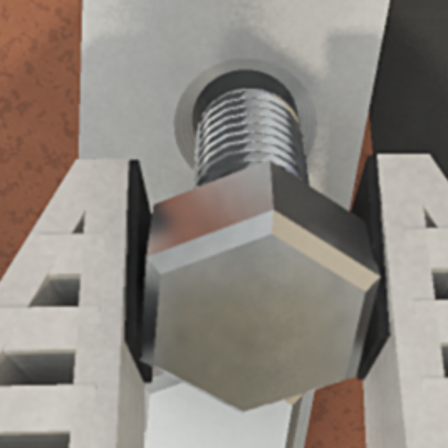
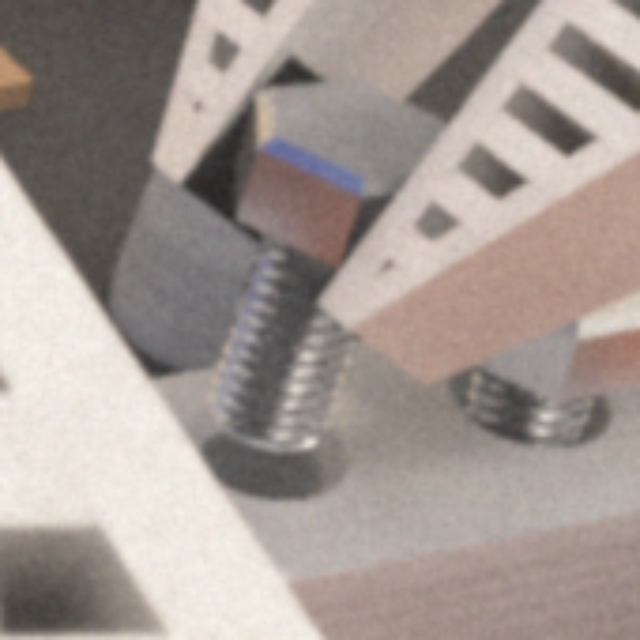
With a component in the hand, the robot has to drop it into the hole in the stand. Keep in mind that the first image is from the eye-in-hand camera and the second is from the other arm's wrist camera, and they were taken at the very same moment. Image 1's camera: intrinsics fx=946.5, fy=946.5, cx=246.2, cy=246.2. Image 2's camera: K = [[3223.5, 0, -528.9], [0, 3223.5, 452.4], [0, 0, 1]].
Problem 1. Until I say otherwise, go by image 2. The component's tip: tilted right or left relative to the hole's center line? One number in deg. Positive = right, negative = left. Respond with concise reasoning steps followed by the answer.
Tip at [265, 419]
30 mm back along its center line: [348, 163]
If it were straight, that would be at [331, 166]
The difference has a component of 16.5 px right
At about 10.94 px/mm, that's 16.5 / 10.94 = 1.5 mm
Its back end leans asin(1.5 / 30) = 3° that way, so its tip points left
Final answer: -3
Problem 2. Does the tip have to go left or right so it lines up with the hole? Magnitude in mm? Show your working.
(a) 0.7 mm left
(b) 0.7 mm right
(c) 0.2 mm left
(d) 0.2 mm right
Tip at [265, 419], hole at [265, 449]
Gap along the axis ≈ 3.8 mm
Pushed straight in, it lands at [257, 449]
Its miss has a component of 7.6 px left
Scale that way ≈ 10.24 px/mm
Offset = 7.6 / 10.24 = 0.7 mm
Final answer: b
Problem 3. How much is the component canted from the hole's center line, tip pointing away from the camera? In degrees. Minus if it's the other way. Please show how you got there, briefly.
If it were straight, the component would be seen about 55° from end-on
It's seen about 58° from end-on
Its back end leans 58 - 55 = 3° away from the camera, so its tip points toward the camera
Final answer: -3
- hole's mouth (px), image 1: [245, 127]
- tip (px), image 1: [249, 134]
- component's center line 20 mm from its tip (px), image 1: [253, 234]
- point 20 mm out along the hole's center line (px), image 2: [307, 286]
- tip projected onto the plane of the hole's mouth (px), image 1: [248, 121]
